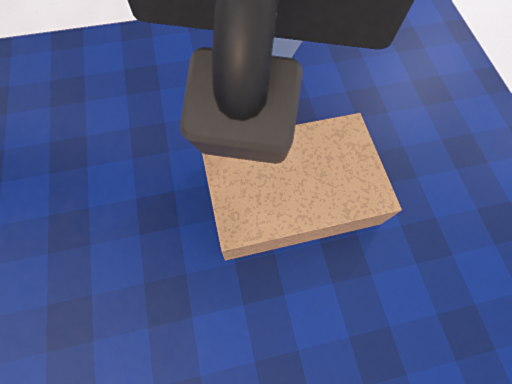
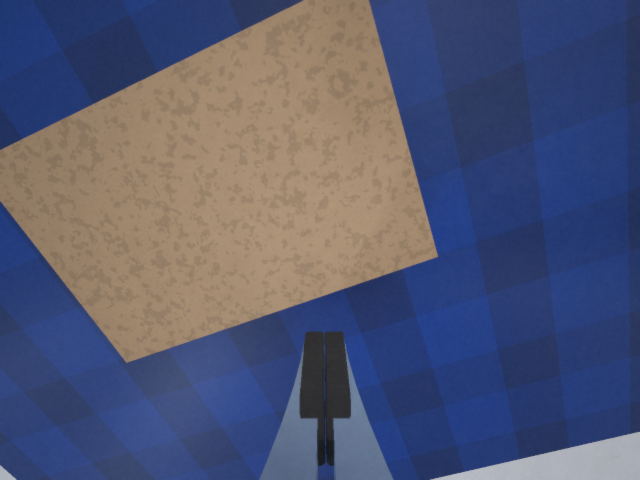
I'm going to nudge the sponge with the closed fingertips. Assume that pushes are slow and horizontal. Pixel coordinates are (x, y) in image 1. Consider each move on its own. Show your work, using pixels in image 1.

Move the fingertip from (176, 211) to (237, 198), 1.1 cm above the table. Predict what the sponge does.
Center of mass: (294, 185)
The line of the push goes through the center of mass.
That leaves almost no lever to turn it.
Answer: It slides along with almost no turn.

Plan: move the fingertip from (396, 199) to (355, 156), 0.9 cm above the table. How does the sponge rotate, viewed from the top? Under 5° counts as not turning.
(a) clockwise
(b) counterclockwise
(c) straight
Center of mass: (294, 185)
Looking along the push, its line passes 4.6 cm right of the center of mass.
Pushing on the right turns it counterclockwise.
Answer: b

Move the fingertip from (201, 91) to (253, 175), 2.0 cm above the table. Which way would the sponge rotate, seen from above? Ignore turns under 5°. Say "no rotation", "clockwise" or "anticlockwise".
Center of mass: (294, 185)
Looking along the push, its line passes 2.0 cm right of the center of mass.
Pushing on the right turns it counterclockwise.
Answer: anticlockwise

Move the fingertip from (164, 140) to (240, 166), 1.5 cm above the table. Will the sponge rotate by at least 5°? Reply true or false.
Center of mass: (294, 185)
The line of the push goes through the center of mass.
That leaves almost no lever to turn it.
Answer: false

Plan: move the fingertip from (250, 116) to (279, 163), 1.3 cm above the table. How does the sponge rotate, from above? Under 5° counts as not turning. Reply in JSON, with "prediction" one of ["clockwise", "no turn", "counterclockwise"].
Center of mass: (294, 185)
Looking along the push, its line passes 0.1 cm right of the center of mass.
That leaves almost no lever to turn it.
Answer: {"prediction": "no turn"}
